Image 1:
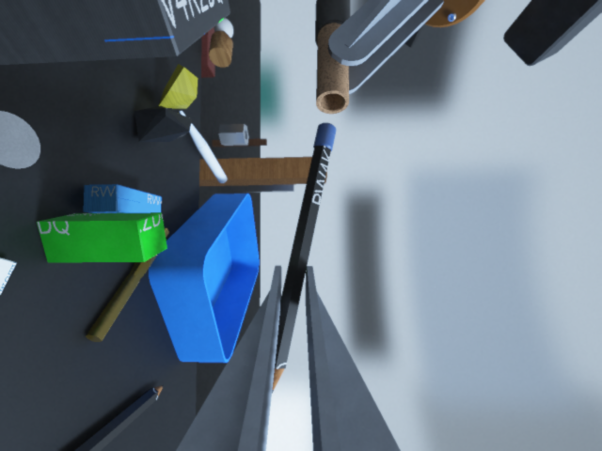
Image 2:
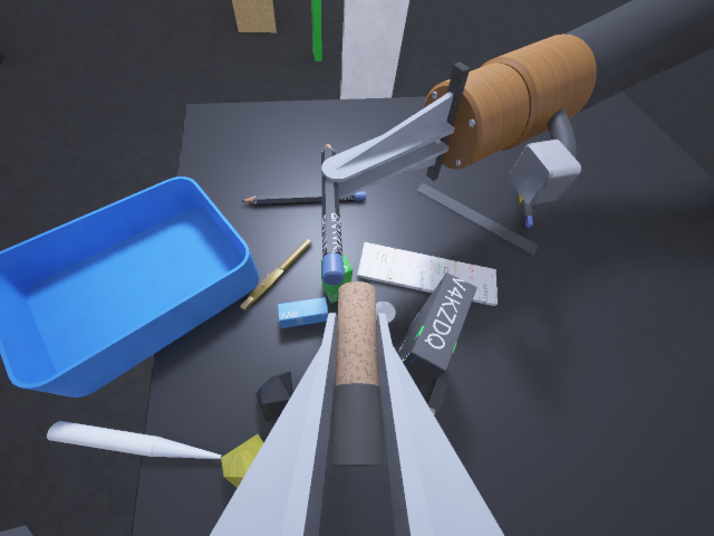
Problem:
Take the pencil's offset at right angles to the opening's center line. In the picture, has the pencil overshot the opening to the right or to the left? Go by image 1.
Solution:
It has overshot to the left.

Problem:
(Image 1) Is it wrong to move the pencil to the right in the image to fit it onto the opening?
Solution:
No

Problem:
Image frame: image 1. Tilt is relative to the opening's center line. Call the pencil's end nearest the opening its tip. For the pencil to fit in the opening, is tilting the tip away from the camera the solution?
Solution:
Yes

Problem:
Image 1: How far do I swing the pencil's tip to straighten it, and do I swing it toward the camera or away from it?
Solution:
3°, away from the camera

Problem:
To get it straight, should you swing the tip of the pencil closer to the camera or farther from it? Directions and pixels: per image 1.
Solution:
farther

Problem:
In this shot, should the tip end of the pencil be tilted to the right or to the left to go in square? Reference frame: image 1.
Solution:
It should be tilted to the left.

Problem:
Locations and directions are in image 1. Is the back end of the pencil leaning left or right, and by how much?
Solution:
Left, 11°

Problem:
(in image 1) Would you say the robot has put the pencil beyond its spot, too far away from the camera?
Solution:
Yes

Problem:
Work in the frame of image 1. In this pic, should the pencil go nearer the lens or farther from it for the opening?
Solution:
Nearer
